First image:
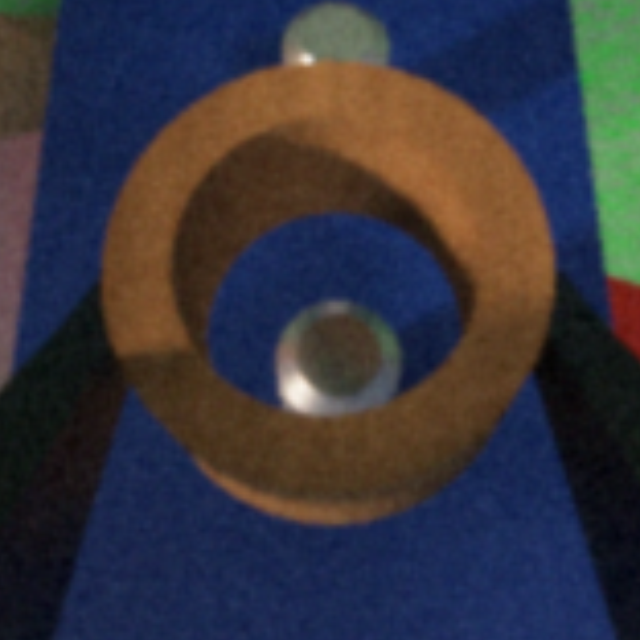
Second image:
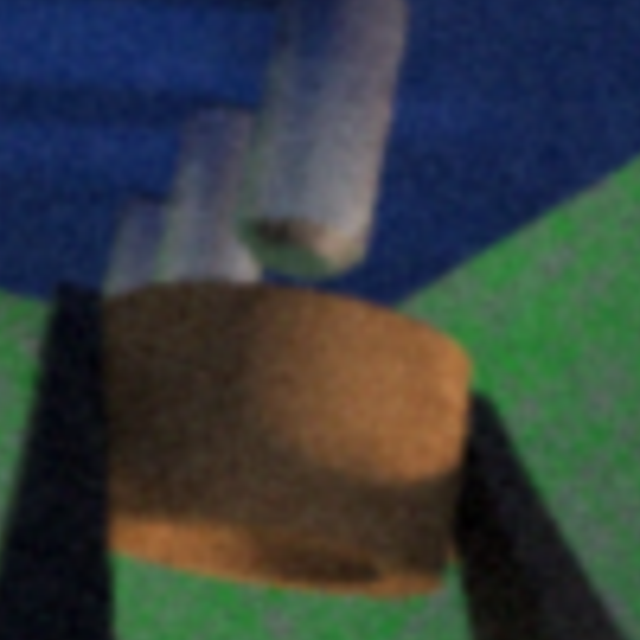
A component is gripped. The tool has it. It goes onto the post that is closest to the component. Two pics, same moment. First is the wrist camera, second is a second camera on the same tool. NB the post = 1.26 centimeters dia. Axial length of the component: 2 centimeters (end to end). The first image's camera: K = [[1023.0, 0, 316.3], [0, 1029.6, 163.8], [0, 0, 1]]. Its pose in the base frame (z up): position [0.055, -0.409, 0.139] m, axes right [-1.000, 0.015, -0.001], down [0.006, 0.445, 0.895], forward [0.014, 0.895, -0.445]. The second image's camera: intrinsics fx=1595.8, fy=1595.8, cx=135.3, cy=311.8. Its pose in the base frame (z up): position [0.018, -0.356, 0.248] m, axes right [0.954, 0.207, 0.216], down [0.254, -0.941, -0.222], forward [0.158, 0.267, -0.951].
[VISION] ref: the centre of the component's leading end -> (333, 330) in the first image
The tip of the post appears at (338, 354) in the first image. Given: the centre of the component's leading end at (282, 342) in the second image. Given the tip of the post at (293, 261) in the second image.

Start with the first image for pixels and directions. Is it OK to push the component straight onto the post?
Yes. It's lined up and straight, so guide it straight on.
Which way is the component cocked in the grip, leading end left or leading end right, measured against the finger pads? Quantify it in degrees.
1.7 deg right
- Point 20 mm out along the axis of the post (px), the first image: (339, 286)
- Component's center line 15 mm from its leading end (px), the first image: (328, 278)
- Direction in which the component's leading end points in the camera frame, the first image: [0.05, 0.42, 0.90]
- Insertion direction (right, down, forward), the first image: [0.01, 0.45, 0.90]
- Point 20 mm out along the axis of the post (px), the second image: (253, 468)
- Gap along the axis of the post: 8 mm
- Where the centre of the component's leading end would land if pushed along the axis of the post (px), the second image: (298, 263)
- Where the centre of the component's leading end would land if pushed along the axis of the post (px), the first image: (333, 354)
